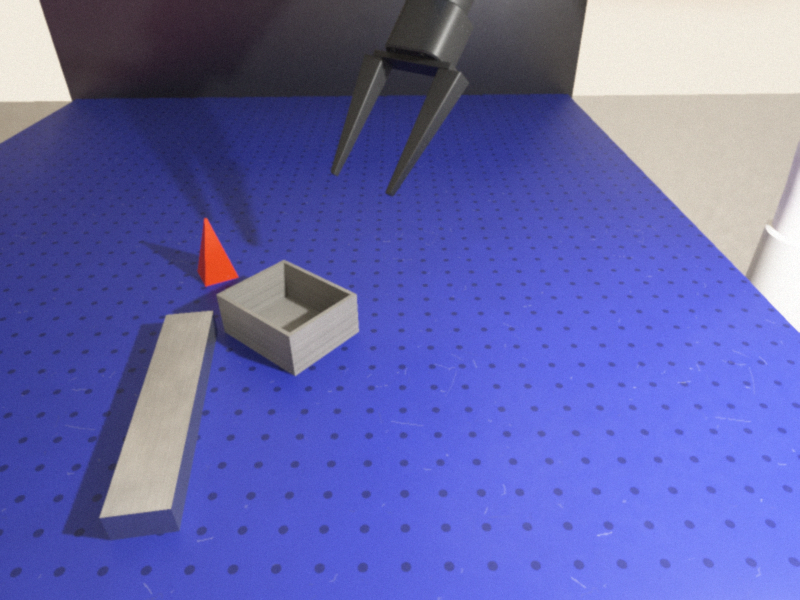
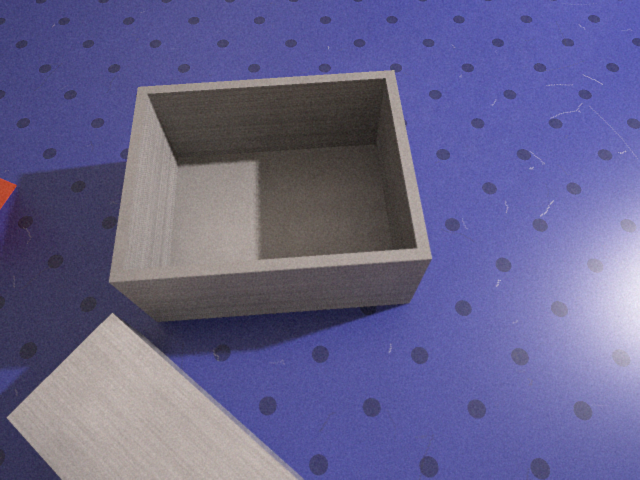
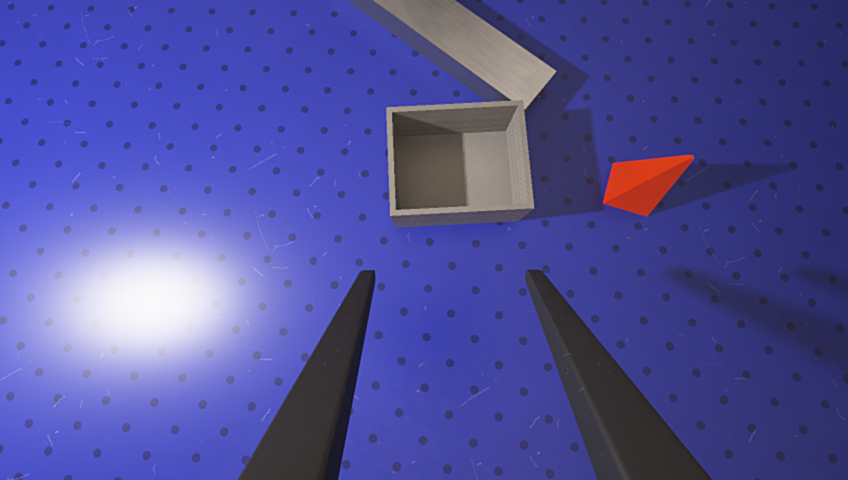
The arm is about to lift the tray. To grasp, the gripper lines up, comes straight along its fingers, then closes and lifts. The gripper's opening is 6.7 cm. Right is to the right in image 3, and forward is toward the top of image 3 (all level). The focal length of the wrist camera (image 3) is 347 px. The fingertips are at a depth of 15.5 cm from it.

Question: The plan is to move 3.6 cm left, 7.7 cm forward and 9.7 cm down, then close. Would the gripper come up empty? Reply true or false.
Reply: false

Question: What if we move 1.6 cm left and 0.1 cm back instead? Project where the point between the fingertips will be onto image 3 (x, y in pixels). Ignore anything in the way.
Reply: (414, 276)

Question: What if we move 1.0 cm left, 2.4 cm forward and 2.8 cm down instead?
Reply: (428, 232)

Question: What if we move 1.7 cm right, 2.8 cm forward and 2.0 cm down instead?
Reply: (480, 221)

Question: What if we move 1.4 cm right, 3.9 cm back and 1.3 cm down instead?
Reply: (479, 360)
